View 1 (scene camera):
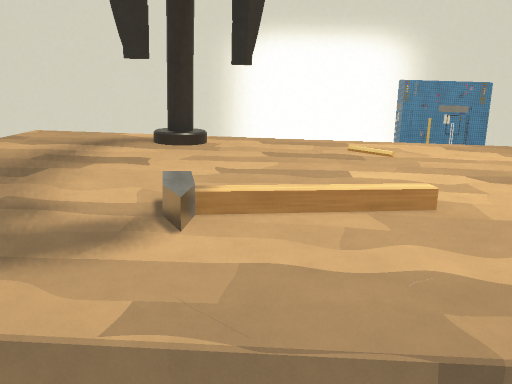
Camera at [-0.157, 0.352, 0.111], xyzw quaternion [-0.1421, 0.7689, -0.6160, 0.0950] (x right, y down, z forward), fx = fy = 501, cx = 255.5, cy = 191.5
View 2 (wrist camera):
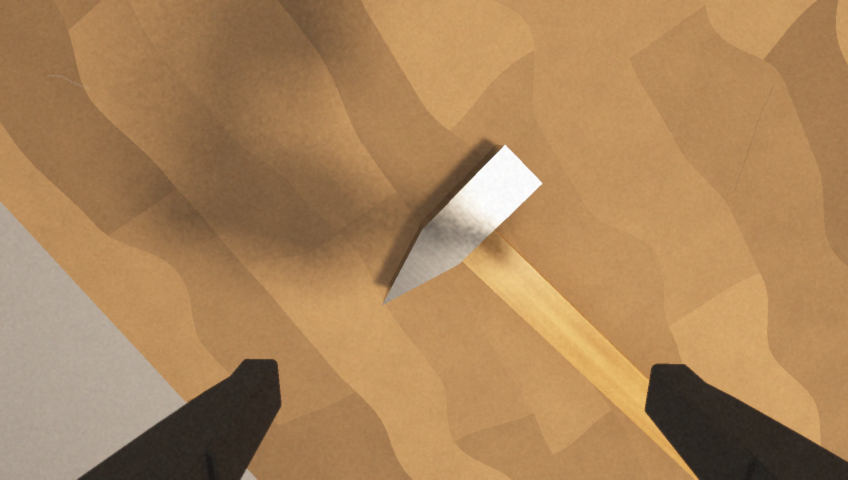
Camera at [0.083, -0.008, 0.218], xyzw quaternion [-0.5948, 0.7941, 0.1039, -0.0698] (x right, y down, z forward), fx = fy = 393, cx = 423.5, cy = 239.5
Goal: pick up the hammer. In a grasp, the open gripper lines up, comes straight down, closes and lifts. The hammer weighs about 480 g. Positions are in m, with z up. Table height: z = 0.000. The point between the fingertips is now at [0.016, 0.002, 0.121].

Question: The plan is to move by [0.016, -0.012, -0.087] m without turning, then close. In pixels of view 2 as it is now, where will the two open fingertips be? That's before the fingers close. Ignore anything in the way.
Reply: [356, 241] and [569, 243]

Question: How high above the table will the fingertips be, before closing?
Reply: 0.034 m

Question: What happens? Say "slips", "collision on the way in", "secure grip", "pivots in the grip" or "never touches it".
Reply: never touches it
